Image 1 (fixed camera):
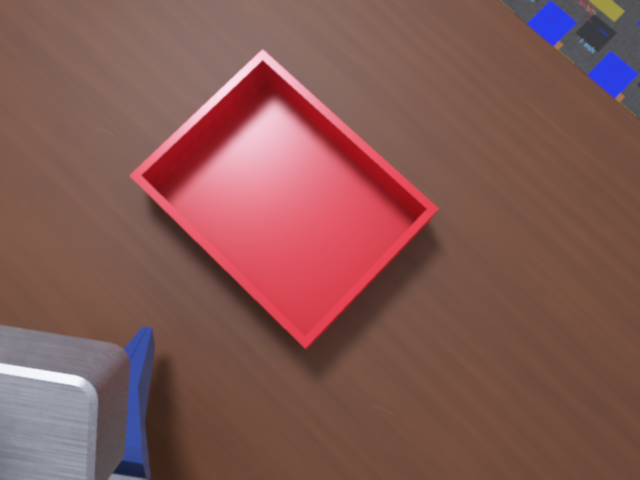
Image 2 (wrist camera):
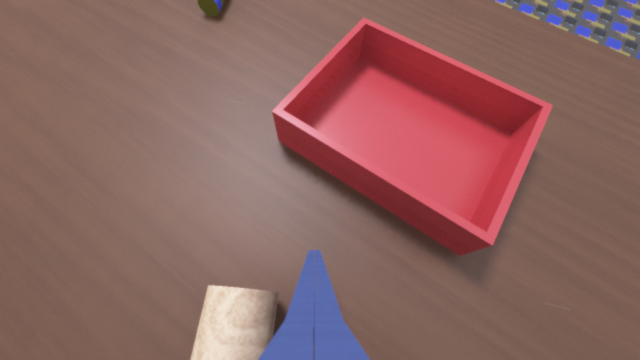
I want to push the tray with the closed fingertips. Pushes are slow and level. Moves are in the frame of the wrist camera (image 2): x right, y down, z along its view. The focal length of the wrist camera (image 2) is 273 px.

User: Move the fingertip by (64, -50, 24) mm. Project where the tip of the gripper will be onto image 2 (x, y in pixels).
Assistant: (434, 153)

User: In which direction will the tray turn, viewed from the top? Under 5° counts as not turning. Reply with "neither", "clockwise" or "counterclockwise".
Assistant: counterclockwise

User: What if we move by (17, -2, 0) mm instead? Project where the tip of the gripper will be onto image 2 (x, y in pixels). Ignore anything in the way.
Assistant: (352, 255)

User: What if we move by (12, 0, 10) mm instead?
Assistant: (340, 254)
